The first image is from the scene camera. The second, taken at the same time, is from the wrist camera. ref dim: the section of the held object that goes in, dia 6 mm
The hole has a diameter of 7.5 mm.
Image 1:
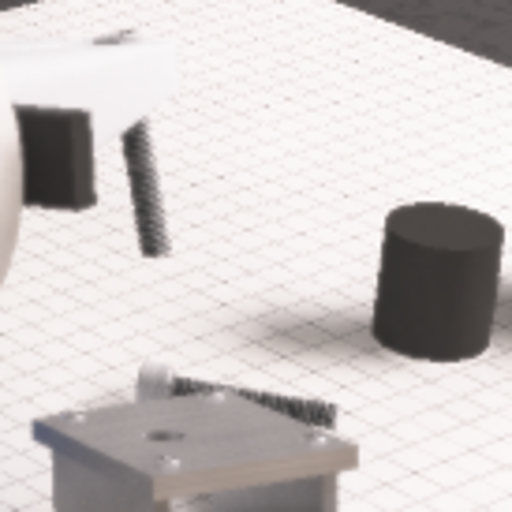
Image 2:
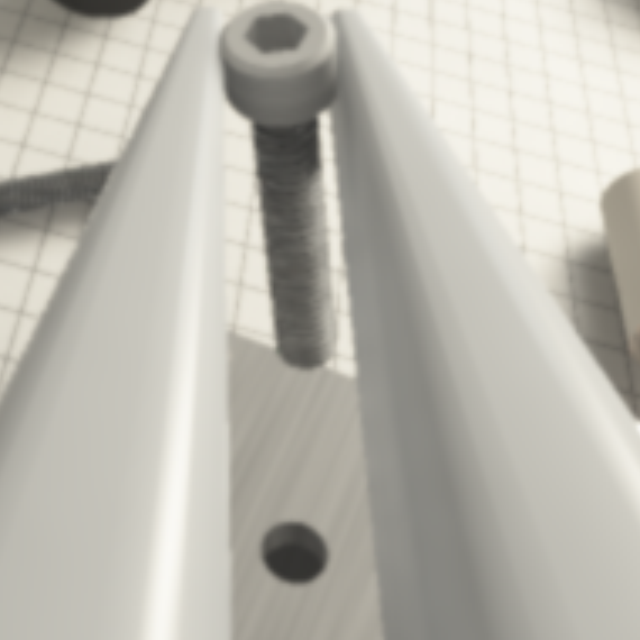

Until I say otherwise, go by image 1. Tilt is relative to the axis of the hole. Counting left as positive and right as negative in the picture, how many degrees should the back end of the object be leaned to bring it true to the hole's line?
-8°
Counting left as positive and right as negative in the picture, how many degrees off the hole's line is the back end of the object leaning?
8°
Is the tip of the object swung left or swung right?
It's swung right.
